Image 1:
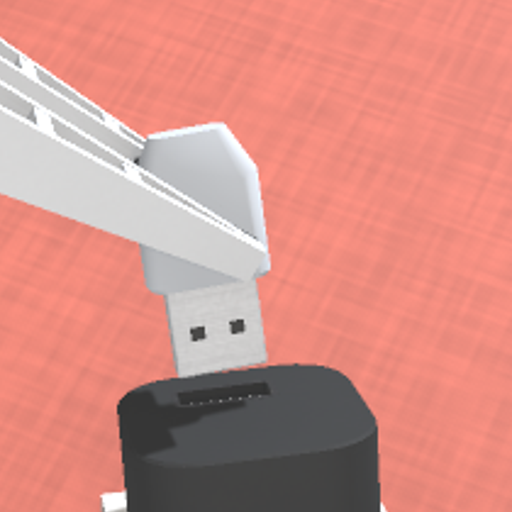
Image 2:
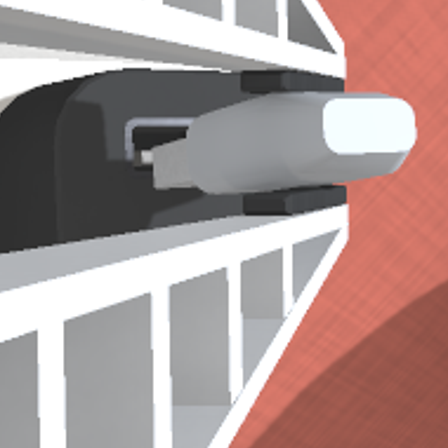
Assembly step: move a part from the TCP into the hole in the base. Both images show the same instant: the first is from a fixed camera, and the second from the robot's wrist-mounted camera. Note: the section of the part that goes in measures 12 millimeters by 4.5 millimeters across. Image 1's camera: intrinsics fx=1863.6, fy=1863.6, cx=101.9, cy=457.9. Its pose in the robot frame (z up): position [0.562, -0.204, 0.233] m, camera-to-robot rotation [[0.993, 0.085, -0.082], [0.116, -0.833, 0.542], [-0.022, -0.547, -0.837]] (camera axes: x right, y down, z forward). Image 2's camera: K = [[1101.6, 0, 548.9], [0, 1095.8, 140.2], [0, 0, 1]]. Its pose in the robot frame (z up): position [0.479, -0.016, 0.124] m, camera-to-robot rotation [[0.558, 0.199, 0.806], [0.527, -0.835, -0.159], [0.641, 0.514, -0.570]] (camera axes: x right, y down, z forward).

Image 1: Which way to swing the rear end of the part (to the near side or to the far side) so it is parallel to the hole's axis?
near side
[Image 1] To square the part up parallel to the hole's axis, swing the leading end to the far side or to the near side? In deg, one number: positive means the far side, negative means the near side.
4
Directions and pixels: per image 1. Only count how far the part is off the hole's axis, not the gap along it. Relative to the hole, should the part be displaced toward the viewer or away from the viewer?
Away from the viewer
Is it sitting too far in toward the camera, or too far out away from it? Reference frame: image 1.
Too far in toward the camera
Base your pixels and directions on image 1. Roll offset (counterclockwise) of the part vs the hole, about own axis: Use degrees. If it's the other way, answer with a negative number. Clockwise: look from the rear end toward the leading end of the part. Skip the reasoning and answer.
0
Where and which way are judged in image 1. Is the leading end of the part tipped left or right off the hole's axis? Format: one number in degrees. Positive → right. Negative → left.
4
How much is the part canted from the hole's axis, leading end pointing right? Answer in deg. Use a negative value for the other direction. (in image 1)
4
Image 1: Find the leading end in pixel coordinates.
[221, 366]
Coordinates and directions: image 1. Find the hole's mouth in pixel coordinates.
[224, 393]
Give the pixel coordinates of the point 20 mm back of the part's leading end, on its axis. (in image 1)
[199, 220]
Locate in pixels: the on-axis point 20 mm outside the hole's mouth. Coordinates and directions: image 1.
[213, 252]
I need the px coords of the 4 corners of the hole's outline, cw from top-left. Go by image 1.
[176, 393], [266, 381], [273, 394], [181, 405]
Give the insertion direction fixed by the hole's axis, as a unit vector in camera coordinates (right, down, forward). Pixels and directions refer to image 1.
[0.10, 0.92, 0.38]
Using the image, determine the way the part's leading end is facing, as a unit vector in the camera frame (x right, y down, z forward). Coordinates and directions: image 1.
[0.16, 0.93, 0.32]
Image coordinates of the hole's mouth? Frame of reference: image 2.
[185, 147]
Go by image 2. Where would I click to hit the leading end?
[204, 166]
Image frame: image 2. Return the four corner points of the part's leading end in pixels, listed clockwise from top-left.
[150, 147], [251, 144], [255, 183], [153, 189]
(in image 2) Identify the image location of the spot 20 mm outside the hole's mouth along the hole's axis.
[286, 136]
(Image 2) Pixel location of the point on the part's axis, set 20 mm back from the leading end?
[300, 142]
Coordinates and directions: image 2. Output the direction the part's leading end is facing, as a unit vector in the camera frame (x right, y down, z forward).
[-0.69, 0.13, 0.71]
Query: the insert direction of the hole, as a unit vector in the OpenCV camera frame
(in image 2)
[-0.74, 0.06, 0.67]
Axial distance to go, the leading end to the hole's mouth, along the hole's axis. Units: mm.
5 mm
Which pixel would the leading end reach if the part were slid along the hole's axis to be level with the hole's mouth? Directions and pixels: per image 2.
[182, 168]
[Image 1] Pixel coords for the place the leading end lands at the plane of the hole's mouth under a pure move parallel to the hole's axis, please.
[223, 400]
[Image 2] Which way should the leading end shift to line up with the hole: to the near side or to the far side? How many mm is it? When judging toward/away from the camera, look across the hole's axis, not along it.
far side, 1 mm
